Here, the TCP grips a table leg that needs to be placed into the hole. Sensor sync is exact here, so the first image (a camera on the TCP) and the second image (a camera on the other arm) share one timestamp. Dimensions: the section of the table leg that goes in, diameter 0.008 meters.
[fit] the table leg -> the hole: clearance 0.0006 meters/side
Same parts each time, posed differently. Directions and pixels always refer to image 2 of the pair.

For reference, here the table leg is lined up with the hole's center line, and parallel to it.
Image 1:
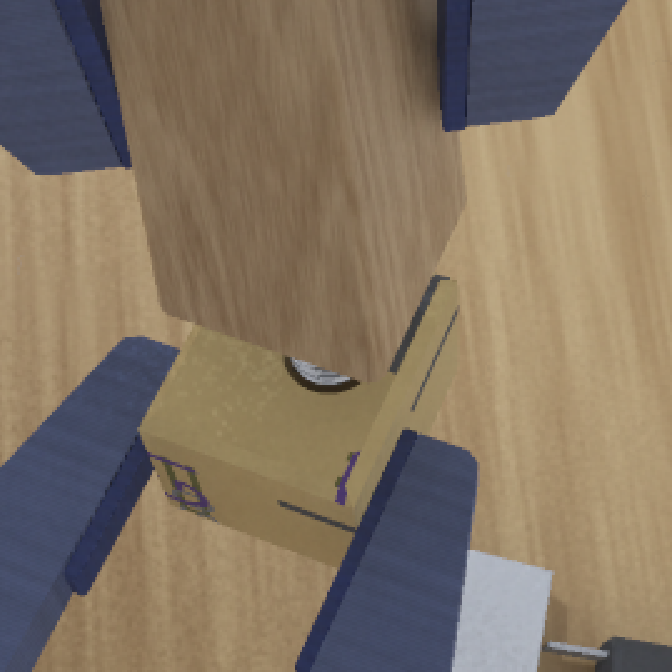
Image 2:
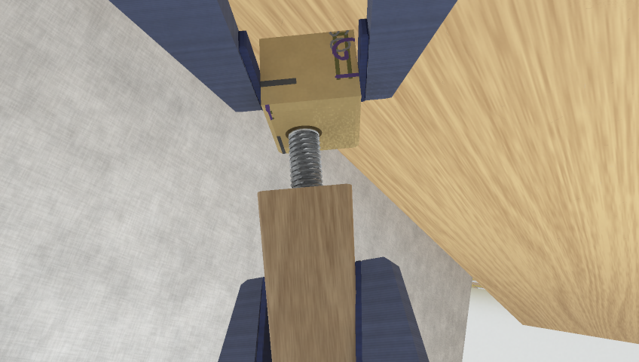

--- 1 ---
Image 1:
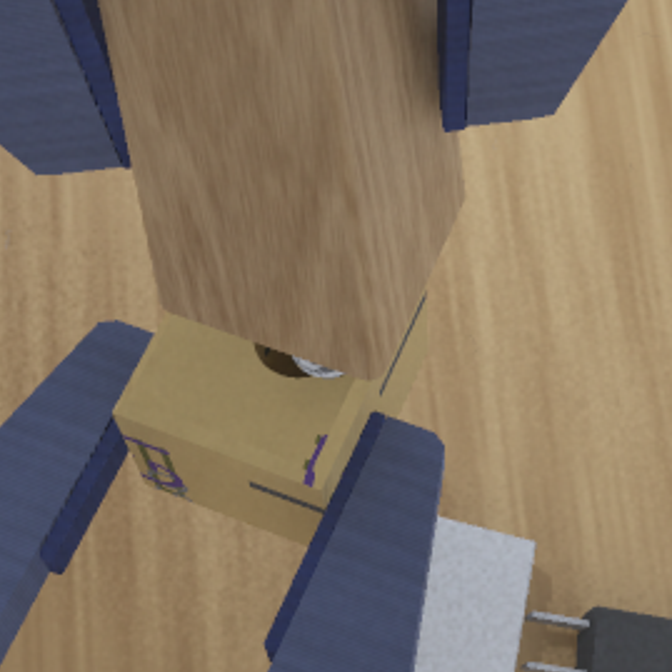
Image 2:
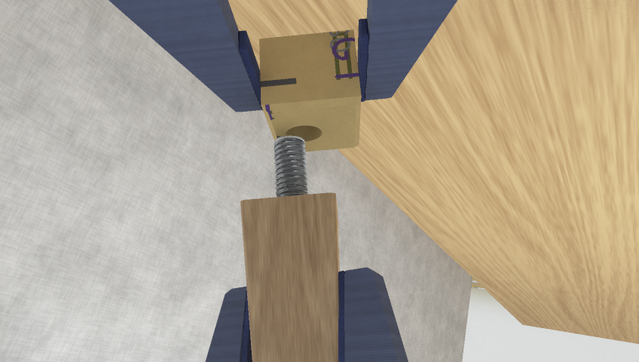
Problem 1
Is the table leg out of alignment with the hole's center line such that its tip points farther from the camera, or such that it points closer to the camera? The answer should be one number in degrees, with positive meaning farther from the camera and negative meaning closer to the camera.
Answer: 0

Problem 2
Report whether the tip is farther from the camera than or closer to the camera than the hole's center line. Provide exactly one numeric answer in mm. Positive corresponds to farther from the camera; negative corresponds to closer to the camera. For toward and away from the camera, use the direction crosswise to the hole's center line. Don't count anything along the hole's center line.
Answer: -0.4

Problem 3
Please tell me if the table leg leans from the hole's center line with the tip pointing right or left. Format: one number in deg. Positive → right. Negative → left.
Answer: 0
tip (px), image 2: [289, 141]
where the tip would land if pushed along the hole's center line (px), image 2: [289, 134]

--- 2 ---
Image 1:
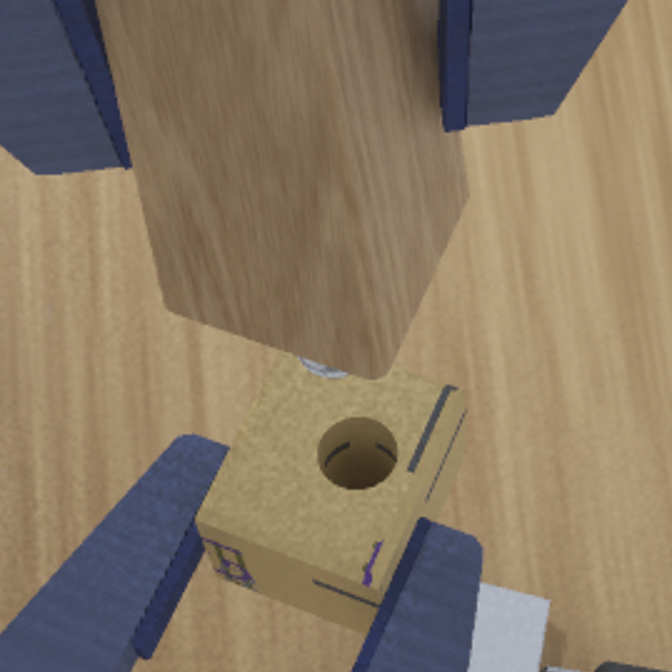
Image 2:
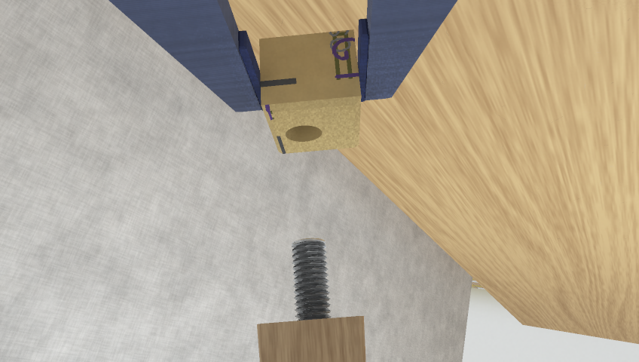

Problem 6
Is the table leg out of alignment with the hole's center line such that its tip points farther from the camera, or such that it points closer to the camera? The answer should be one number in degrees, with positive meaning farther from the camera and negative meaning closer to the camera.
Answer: 1

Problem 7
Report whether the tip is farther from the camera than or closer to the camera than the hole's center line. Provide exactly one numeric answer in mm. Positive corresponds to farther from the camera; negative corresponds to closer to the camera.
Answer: -1.8

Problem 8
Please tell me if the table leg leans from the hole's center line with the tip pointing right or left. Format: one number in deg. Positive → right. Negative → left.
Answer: 0
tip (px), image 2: [308, 242]
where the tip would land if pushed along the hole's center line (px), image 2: [301, 130]

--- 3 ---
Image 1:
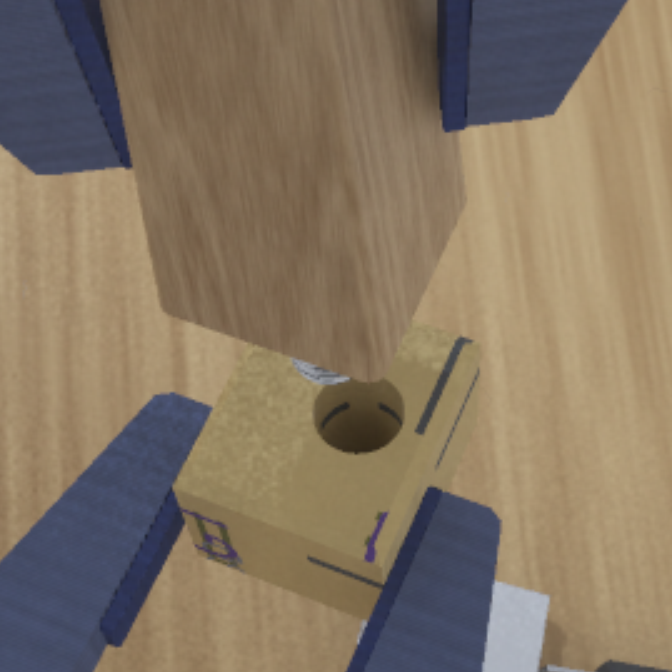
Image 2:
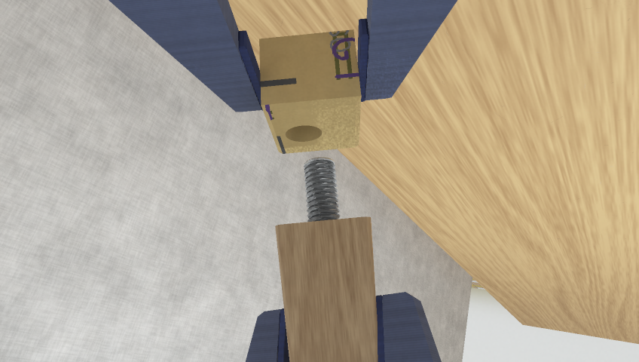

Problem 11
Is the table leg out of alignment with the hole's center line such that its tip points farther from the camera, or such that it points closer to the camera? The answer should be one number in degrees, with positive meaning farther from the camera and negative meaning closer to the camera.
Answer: 0

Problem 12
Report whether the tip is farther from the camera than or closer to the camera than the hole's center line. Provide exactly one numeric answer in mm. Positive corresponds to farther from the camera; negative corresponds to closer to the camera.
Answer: 1.5

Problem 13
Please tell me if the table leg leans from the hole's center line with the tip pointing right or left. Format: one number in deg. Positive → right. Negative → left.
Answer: -1
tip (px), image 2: [319, 163]
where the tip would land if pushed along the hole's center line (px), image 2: [317, 135]
